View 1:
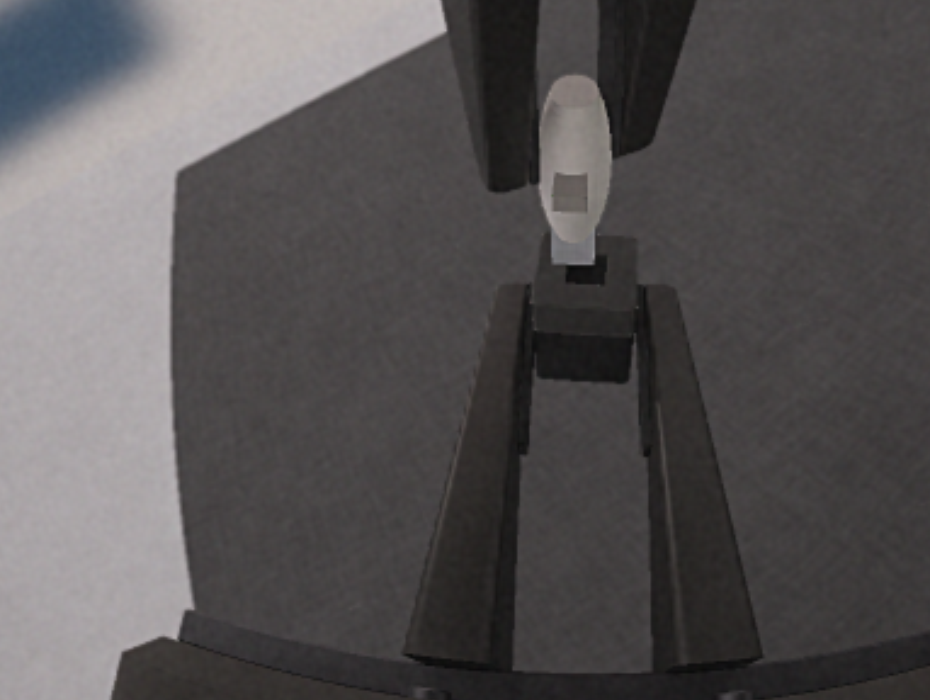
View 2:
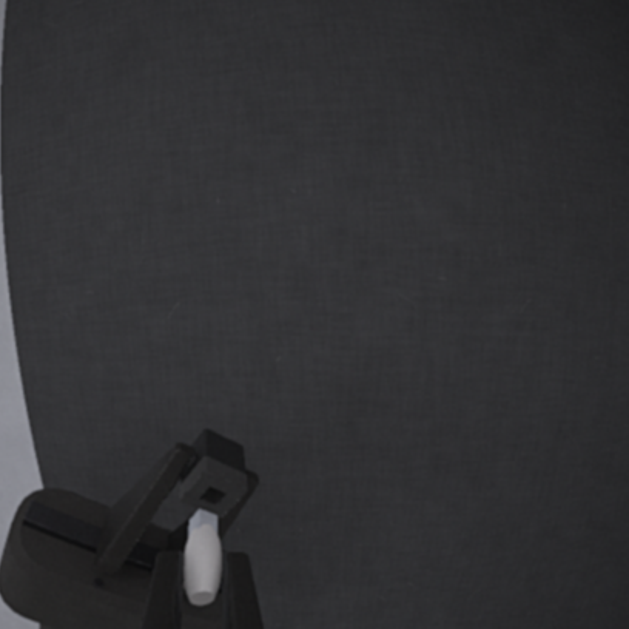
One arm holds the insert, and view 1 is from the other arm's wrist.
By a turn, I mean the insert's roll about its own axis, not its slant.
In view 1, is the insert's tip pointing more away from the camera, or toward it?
away
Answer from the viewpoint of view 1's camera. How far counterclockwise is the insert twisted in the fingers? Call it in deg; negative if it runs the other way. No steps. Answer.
-30
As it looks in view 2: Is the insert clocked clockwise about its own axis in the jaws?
yes
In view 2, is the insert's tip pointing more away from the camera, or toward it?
away
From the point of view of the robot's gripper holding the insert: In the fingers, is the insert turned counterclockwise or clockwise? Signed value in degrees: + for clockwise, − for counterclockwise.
30
